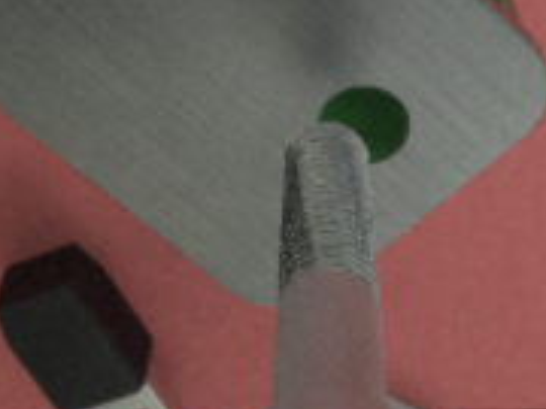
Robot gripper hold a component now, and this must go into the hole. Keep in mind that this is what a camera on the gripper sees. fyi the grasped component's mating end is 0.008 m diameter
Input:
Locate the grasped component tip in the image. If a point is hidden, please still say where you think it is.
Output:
(326, 159)
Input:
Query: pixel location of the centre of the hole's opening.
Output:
(363, 125)
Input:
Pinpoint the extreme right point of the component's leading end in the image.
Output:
(367, 157)
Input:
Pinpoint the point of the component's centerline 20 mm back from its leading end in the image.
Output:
(327, 273)
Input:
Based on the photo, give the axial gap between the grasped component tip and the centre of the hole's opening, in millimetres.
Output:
9
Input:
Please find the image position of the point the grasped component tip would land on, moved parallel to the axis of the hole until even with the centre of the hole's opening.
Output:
(324, 108)
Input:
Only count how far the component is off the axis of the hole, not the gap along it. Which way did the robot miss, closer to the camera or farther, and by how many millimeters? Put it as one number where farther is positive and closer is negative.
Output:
-2 mm
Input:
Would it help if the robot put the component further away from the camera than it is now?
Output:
Yes
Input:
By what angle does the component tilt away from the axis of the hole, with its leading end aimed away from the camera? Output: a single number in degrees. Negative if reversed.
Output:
9
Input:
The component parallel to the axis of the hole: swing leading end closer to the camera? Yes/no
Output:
Yes
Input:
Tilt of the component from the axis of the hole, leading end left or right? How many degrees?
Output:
0 degrees
